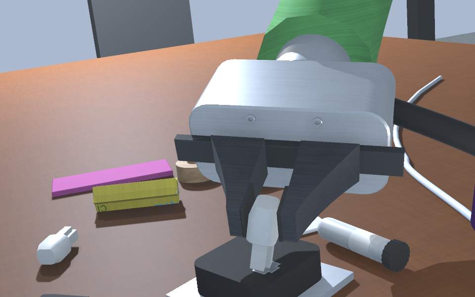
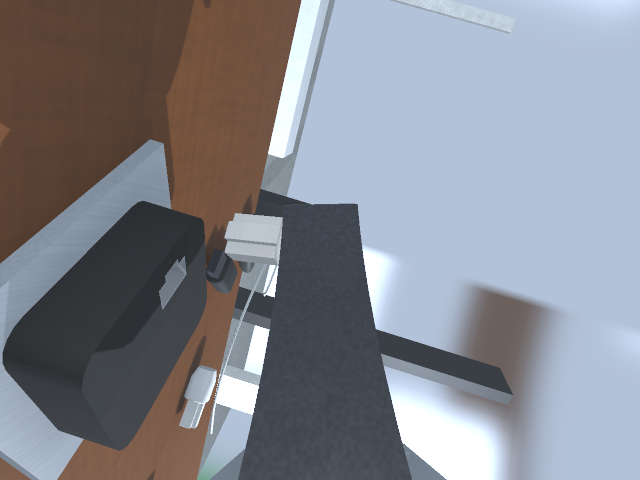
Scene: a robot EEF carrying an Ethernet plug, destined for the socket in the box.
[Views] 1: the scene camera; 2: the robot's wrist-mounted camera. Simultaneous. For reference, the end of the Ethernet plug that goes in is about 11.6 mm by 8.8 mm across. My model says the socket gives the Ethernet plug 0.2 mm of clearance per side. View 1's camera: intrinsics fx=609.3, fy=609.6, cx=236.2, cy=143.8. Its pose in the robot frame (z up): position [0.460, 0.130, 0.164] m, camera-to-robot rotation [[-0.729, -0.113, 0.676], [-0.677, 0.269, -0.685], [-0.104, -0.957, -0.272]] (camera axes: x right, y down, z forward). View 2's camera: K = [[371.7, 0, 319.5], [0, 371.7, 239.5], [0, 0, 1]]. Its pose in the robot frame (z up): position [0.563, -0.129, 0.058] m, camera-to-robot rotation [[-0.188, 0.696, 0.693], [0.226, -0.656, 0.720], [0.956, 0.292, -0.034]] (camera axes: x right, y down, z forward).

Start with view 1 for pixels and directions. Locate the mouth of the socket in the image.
x=266, y=267
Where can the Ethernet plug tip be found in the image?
x=259, y=262
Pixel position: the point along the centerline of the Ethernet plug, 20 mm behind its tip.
x=263, y=227
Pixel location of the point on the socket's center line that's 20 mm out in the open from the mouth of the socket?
x=262, y=230
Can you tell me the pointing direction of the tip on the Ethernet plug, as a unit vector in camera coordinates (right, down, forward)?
[-0.08, 0.89, 0.44]
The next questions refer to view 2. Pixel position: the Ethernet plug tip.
x=233, y=236
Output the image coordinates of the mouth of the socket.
x=173, y=282
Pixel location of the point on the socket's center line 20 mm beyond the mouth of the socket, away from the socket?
x=244, y=304
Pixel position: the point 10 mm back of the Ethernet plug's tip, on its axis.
x=267, y=240
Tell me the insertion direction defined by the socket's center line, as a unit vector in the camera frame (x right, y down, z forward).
[-0.96, -0.29, 0.03]
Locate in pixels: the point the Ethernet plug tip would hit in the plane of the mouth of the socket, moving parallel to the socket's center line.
x=196, y=225
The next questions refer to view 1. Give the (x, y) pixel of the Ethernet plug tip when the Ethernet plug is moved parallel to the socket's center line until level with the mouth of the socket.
x=261, y=283
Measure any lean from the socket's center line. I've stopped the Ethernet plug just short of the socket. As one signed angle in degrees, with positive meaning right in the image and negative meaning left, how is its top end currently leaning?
10.5°
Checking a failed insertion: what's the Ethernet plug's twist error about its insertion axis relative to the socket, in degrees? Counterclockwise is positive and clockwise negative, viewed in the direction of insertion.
27.3°
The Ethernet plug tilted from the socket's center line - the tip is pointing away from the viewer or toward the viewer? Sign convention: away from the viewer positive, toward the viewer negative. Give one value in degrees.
10.6
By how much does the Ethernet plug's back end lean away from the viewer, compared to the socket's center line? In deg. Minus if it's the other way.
-10.6
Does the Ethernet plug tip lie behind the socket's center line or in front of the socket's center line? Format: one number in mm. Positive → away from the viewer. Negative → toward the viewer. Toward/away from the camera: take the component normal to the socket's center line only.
-16.4
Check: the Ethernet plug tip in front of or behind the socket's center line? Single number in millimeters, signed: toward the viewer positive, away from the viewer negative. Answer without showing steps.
16.4
